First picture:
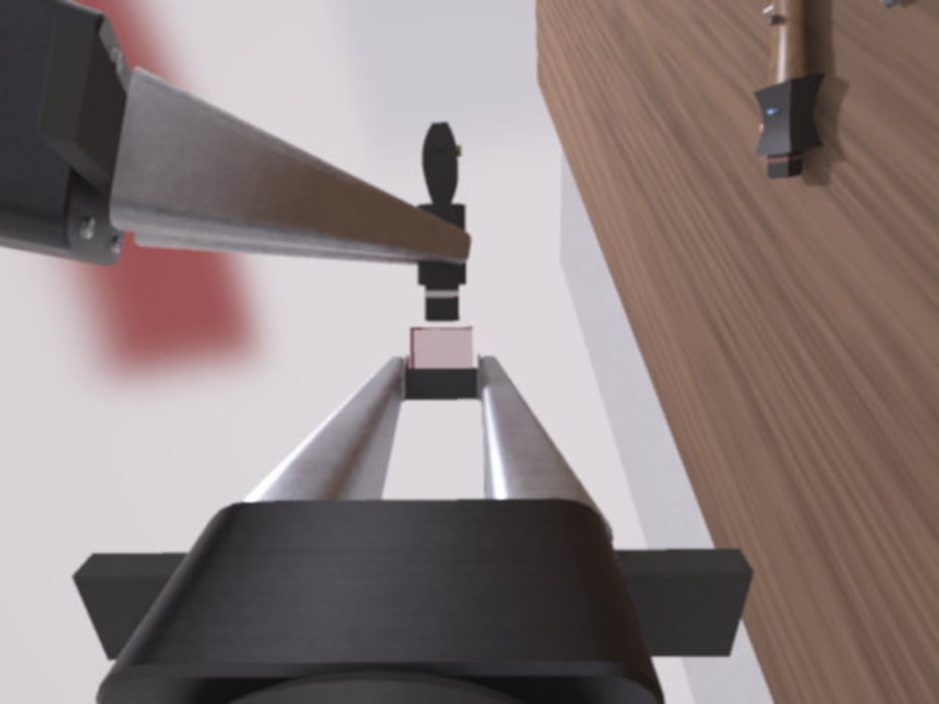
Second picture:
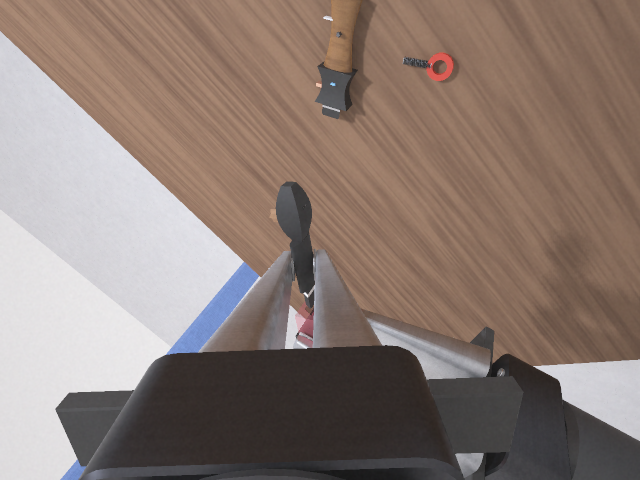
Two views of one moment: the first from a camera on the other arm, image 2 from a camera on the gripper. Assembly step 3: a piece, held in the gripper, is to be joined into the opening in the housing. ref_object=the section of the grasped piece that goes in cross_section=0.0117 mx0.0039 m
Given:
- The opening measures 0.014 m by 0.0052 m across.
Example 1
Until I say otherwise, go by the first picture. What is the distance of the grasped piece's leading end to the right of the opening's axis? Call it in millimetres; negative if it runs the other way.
0
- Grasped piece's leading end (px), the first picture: [442, 321]
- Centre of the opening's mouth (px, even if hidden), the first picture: [442, 328]
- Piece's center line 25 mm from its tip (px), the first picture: [441, 248]
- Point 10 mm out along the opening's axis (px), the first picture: [442, 299]
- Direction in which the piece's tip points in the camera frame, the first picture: [0.01, 1.00, -0.03]
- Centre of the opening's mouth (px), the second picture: [312, 305]
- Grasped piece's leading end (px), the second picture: [312, 301]
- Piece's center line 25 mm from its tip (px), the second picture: [304, 263]
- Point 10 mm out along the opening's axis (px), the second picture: [309, 290]
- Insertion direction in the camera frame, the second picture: [0.14, 0.85, 0.51]
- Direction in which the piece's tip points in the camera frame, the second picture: [0.14, 0.85, 0.51]
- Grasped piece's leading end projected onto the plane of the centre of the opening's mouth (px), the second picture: [313, 304]
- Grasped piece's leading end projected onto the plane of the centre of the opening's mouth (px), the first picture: [442, 328]
